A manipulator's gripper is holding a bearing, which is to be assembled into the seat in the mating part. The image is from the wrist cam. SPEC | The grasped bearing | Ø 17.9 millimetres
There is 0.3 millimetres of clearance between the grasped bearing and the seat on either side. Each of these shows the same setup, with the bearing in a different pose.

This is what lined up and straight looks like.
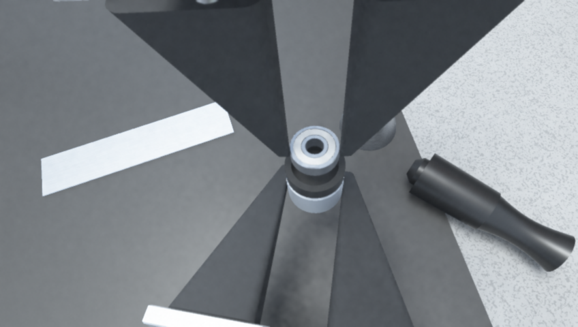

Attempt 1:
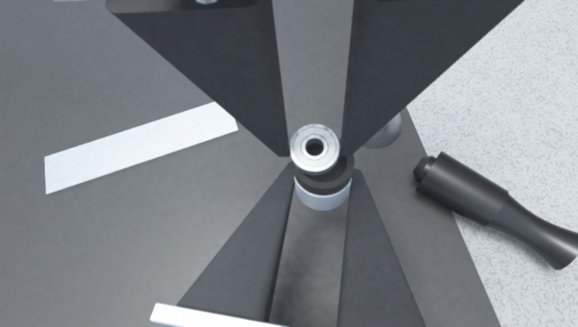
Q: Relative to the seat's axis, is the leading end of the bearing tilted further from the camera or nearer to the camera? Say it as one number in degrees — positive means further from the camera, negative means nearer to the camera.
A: 13
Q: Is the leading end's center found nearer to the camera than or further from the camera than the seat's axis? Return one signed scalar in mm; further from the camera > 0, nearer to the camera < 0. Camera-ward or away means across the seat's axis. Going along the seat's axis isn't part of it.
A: 0.1
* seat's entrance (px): x=323, y=160
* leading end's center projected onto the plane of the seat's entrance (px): x=314, y=160
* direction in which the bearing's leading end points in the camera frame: [0.08, 0.27, 0.96]

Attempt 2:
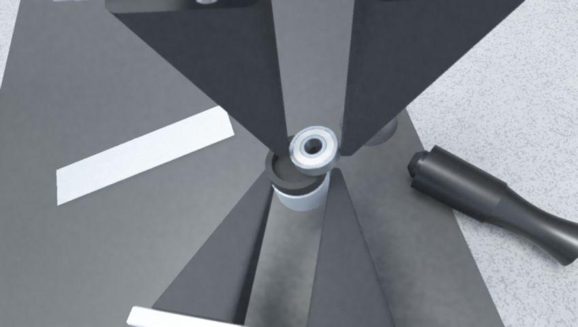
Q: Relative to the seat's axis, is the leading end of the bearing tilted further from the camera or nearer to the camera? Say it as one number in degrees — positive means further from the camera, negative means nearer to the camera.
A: -2
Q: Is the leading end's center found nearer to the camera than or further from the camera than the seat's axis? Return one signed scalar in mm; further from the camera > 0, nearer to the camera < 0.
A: -1.7
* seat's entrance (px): x=295, y=160
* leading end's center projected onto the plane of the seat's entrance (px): x=317, y=159
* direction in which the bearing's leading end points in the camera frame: [0.28, 0.48, 0.83]

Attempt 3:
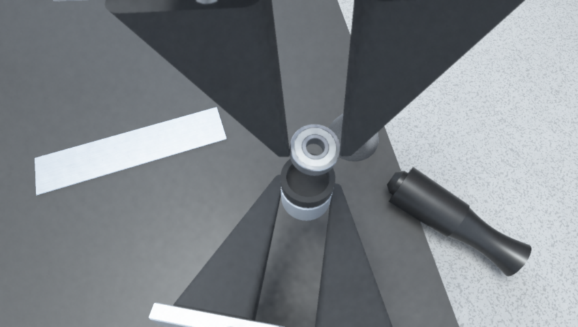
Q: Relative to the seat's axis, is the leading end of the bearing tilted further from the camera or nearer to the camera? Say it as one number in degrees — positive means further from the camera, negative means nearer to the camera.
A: 8
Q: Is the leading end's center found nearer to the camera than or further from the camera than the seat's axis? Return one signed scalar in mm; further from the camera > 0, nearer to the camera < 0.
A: -1.4
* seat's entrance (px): x=307, y=176
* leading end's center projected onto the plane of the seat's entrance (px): x=310, y=180
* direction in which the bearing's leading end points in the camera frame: [-0.05, 0.34, 0.94]

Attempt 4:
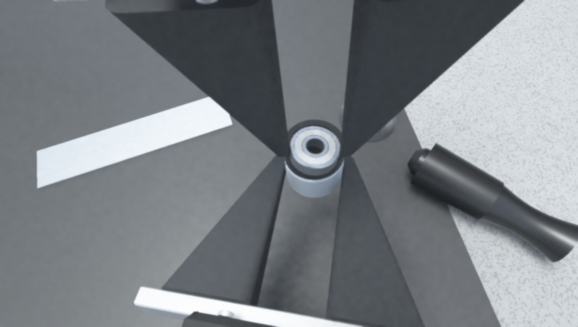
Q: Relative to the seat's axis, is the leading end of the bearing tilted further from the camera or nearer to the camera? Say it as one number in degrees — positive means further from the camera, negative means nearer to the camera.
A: 0
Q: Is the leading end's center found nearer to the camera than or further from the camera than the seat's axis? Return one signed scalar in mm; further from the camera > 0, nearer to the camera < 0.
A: -5.0
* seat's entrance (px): x=313, y=144
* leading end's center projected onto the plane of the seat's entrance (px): x=313, y=155
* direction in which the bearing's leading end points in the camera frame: [-0.04, 0.51, 0.86]
